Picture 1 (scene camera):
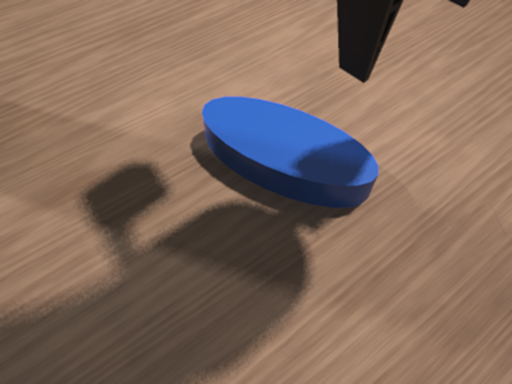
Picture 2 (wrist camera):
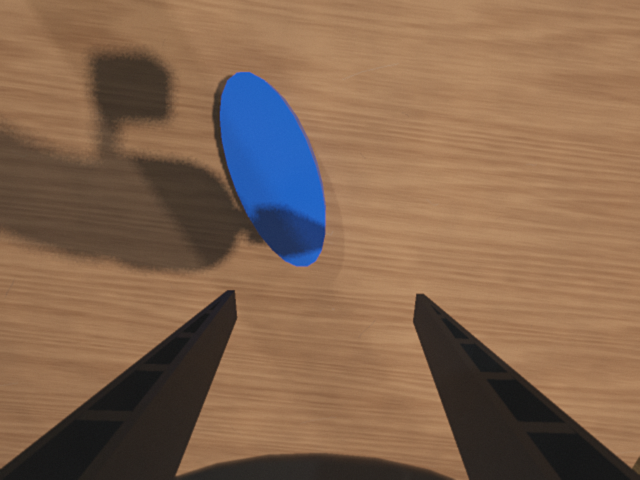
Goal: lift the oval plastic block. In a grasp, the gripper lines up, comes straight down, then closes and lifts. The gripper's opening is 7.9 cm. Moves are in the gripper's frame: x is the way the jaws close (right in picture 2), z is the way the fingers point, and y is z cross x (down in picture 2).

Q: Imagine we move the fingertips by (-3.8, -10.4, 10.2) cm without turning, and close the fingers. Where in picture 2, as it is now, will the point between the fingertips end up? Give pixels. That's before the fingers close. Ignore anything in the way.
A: (268, 78)

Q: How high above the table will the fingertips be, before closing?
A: 1.2 cm

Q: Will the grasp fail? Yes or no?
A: Yes

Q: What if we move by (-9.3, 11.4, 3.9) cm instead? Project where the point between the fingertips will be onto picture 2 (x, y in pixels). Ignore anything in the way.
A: (185, 420)

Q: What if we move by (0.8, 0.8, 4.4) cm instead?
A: (338, 278)
